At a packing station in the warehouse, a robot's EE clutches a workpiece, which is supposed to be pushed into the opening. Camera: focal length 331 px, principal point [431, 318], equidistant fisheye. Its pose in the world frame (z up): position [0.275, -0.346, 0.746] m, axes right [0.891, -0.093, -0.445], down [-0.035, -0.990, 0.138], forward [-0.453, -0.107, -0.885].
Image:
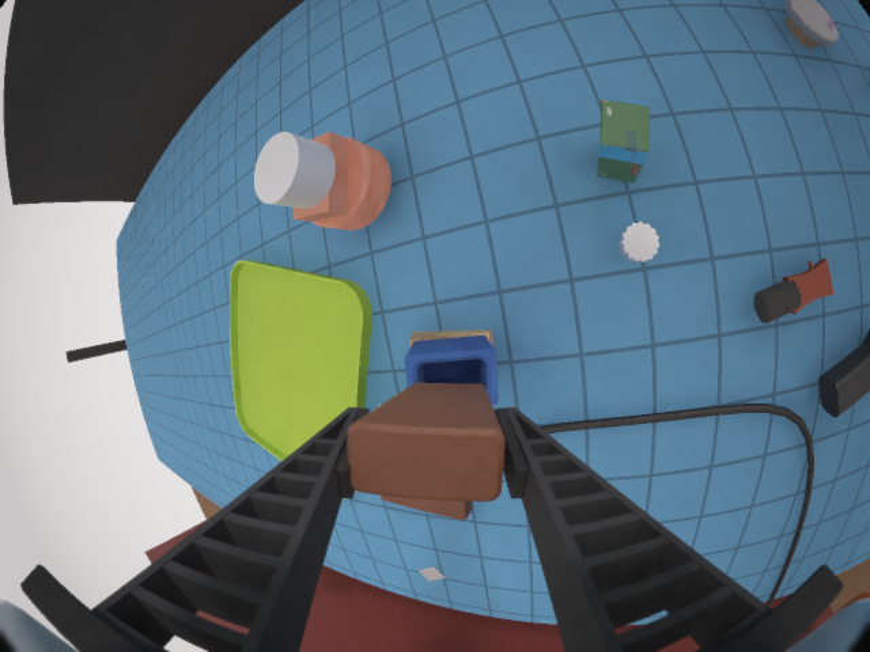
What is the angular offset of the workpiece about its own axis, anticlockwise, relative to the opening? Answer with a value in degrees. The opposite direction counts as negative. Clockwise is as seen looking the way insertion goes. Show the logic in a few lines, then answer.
Across its tip, its midline runs from [414, 400] to [483, 402]
Matched to the opening, that would run from [414, 403] to [483, 398]
So it's rolled about 6° clockwise
So: -6
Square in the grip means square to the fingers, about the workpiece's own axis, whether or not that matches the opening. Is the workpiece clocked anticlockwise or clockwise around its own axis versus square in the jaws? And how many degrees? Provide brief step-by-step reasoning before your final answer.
Across its tip, its midline runs from [414, 400] to [483, 402]
Square in the fingers, that would run from [414, 400] to [483, 401]
So it's rolled about 1° clockwise
So: 1° clockwise
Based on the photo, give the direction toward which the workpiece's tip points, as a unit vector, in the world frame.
[-0.35, -0.20, -0.92]
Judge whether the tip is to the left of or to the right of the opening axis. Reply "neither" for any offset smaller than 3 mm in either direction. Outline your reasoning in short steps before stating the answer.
Tip at [448, 401], opening at [452, 380]
Gap along the axis ≈ 23.4 mm
Pushed straight in, it lands at [448, 383]
Its miss has a component of 4.3 px to the left
Scale that way ≈ 2.22 px/mm
Offset = 4.3 / 2.22 = 1.9 mm
So: neither
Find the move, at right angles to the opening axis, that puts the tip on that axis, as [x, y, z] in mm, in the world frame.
[1.8, 0.9, -0.8]
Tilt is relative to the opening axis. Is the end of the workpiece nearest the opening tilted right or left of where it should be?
right
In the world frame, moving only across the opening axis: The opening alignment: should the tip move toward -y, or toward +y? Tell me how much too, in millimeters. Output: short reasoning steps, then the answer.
Move to the right ≈ 1.9 mm, along [0.91, -0.05, -0.41]
Move away from the viewer ≈ -1.0 mm, along [-0.05, -1.00, 0.02]
y: 1.9 × -0.05 + -1.0 × -1.0 = 0.9 mm
So: 0.9 mm +y
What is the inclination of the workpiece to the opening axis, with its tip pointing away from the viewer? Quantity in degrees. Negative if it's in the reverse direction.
11
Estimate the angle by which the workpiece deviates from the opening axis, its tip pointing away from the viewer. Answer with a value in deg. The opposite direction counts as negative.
11
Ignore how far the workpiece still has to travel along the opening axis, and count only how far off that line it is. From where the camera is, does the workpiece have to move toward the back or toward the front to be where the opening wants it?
front
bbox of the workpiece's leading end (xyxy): [413, 384, 483, 417]
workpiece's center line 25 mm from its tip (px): [443, 414]
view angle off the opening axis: 17°
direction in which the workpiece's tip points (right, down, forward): [0.11, 0.08, 0.99]
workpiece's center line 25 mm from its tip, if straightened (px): [448, 429]
